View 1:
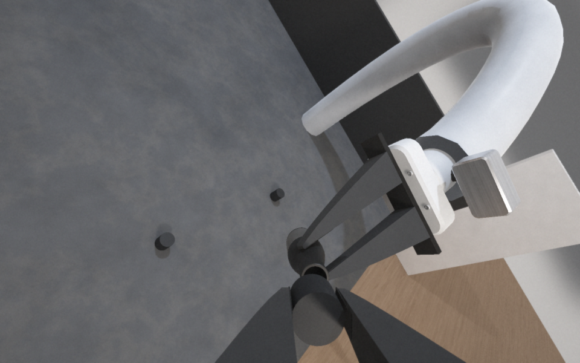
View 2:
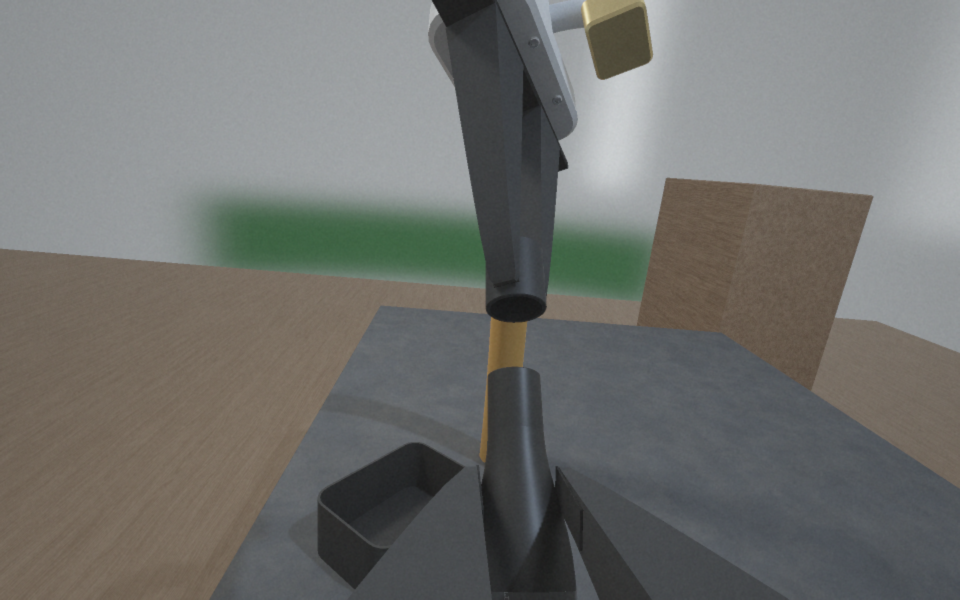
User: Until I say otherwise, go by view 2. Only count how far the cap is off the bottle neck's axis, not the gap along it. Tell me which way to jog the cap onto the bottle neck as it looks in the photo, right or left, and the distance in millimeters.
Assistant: Left, 1.8 millimeters

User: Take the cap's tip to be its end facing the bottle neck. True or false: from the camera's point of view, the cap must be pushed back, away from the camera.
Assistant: False
